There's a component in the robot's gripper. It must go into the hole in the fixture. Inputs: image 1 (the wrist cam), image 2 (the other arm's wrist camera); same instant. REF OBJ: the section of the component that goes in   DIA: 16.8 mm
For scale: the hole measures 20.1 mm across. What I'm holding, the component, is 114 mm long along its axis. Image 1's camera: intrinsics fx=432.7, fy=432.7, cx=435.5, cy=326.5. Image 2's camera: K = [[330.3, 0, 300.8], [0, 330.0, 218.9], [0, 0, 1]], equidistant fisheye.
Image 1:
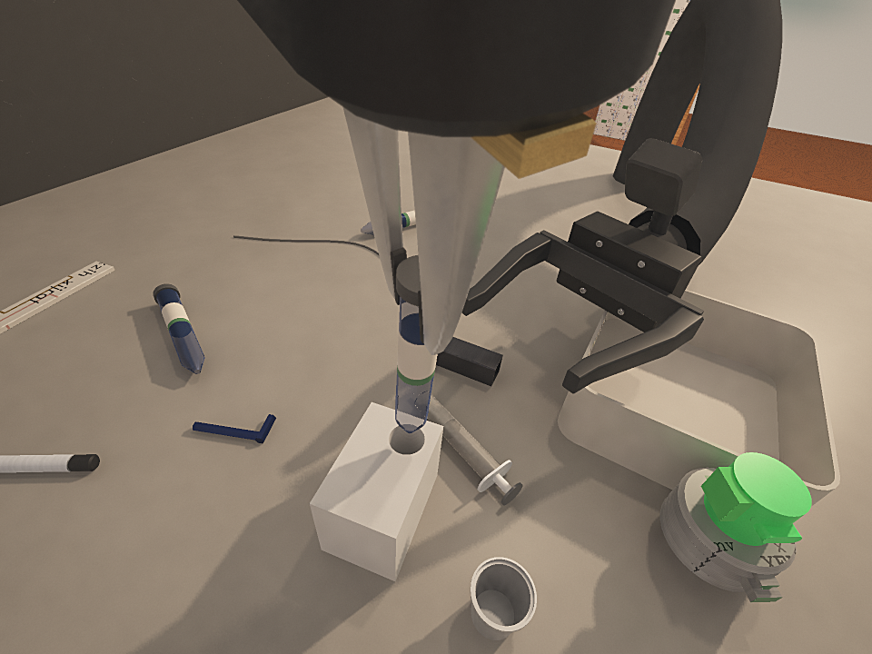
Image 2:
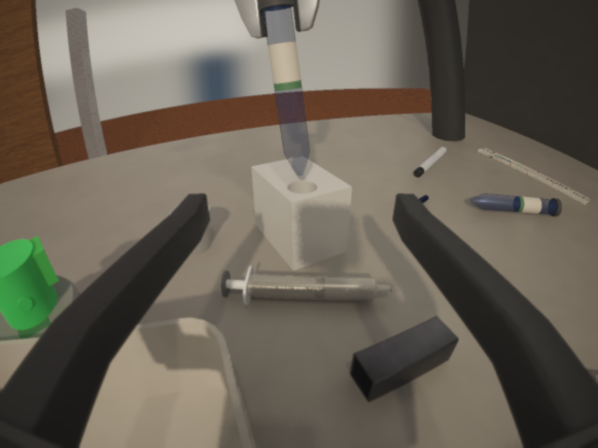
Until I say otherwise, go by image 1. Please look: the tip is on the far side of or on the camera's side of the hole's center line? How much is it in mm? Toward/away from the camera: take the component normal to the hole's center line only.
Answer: 0 mm

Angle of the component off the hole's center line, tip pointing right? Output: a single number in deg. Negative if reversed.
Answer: -1

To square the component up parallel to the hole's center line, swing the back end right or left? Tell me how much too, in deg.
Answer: left, 1°

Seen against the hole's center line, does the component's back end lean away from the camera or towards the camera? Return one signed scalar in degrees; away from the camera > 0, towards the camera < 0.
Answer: -8
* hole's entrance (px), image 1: (406, 438)
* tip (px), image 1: (409, 429)
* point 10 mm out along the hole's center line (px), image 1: (407, 428)
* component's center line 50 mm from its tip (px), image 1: (415, 377)
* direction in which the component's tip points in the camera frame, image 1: [-0.09, 0.65, 0.75]
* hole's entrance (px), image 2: (302, 187)
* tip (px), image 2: (300, 174)
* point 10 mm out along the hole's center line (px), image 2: (302, 173)
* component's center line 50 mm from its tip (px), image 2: (289, 98)
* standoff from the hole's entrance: 9 mm
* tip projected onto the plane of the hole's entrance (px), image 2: (300, 187)
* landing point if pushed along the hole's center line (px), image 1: (409, 439)

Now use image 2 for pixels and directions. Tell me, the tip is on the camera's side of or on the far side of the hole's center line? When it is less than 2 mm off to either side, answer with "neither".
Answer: neither
